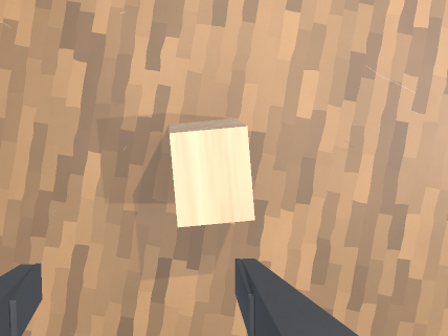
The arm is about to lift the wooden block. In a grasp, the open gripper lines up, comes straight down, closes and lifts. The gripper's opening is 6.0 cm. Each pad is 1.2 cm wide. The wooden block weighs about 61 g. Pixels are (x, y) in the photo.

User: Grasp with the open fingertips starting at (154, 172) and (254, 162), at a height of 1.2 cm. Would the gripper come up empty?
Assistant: No.
